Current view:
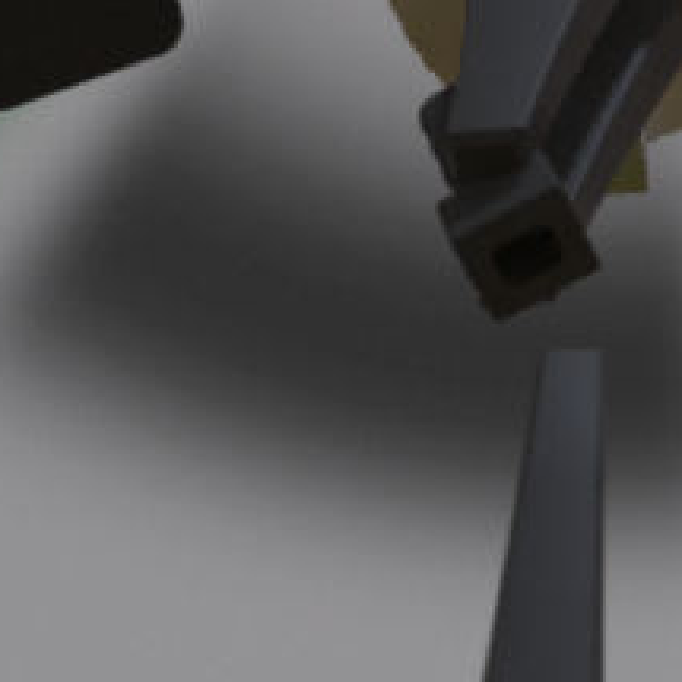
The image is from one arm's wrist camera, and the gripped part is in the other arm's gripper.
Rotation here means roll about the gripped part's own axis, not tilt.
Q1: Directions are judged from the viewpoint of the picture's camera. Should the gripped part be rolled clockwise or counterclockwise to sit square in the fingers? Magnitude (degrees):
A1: 16° clockwise
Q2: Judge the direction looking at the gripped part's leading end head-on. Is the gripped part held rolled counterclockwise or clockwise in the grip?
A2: counterclockwise
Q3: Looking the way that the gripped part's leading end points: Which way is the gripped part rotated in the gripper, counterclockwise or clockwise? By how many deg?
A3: 16° clockwise
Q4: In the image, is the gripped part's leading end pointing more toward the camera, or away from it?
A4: toward
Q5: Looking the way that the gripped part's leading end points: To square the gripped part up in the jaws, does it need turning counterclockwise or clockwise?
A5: counterclockwise
